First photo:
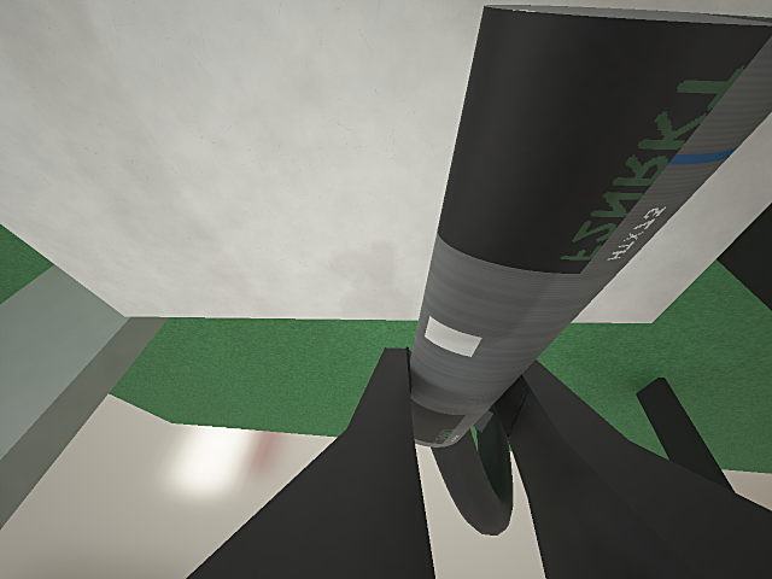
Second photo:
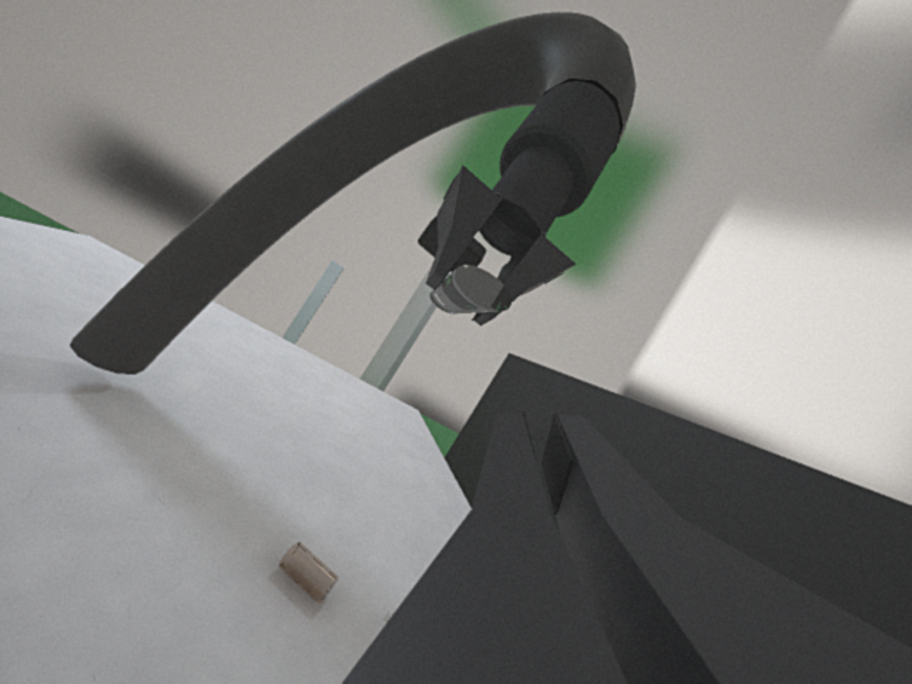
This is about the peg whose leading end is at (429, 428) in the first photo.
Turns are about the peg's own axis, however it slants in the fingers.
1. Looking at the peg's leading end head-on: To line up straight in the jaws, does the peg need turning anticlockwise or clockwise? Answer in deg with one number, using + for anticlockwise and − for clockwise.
-4
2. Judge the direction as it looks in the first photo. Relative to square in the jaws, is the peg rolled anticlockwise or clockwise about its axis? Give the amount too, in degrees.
4° clockwise
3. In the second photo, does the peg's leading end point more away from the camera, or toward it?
Toward
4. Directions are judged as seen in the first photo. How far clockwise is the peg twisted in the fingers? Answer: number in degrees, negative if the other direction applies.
4
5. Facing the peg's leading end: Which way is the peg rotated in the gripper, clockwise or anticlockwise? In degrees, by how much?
4° anticlockwise
